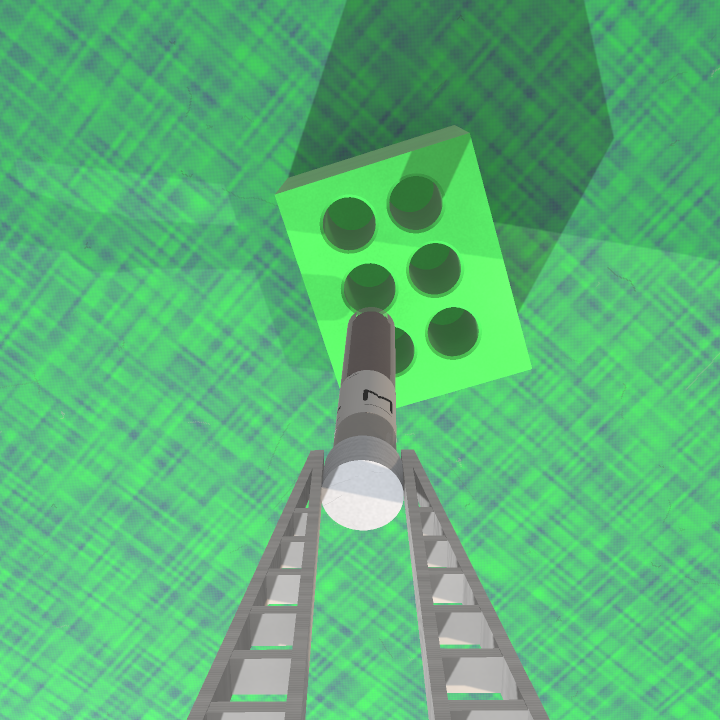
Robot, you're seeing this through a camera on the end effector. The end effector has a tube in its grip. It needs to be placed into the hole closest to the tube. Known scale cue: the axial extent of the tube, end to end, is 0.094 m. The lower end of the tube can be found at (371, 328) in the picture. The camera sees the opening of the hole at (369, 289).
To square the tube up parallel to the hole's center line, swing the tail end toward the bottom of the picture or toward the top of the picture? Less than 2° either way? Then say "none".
up

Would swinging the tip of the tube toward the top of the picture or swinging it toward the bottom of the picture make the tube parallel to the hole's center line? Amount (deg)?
down, 6.8°

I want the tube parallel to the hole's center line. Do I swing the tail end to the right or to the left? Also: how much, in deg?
right, 1.5°

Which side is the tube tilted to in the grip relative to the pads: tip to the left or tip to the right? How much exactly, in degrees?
right, 2.1°

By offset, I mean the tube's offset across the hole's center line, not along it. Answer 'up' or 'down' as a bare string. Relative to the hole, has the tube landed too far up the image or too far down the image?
down

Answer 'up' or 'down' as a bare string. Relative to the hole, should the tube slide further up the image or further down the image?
up

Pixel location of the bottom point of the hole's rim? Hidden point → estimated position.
(369, 314)

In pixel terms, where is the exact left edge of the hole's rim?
(343, 289)

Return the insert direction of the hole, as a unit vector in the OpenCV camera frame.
[0.01, -0.31, 0.95]

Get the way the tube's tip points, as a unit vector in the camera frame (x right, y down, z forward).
[0.03, -0.42, 0.91]

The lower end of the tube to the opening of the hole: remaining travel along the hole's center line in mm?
Hard to tell when looking along the axis: about 12 to 42 mm. A side view would help.

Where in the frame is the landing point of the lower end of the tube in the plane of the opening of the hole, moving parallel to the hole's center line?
(370, 308)

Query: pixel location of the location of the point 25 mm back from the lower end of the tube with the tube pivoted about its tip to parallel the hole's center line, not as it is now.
(371, 351)

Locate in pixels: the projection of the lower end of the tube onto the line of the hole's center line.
(370, 307)
